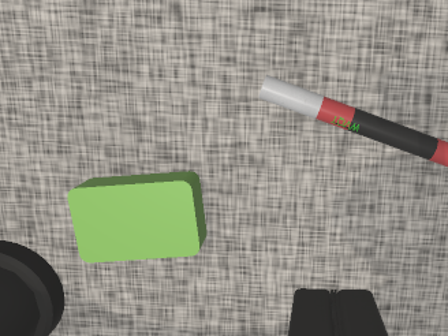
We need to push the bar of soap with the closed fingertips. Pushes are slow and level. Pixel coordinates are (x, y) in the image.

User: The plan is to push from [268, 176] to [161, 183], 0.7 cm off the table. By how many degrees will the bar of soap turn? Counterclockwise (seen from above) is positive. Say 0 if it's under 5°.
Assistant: 13
